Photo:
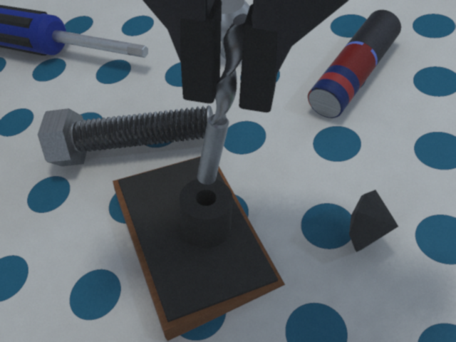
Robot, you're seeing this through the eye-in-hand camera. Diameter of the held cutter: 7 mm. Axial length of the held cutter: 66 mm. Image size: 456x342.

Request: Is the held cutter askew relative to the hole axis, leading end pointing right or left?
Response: Left
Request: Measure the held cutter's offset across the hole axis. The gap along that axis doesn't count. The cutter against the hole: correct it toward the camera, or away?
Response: toward the camera
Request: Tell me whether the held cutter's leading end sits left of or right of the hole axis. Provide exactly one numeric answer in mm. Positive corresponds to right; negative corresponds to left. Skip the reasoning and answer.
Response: 0.0
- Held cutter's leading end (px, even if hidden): (206, 178)
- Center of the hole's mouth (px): (206, 197)
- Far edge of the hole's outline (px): (206, 189)
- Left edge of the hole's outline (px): (195, 197)
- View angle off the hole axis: 38.9 degrees
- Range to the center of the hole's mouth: 17.6 cm
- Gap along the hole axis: 7.8 mm
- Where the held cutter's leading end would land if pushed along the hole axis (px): (206, 191)
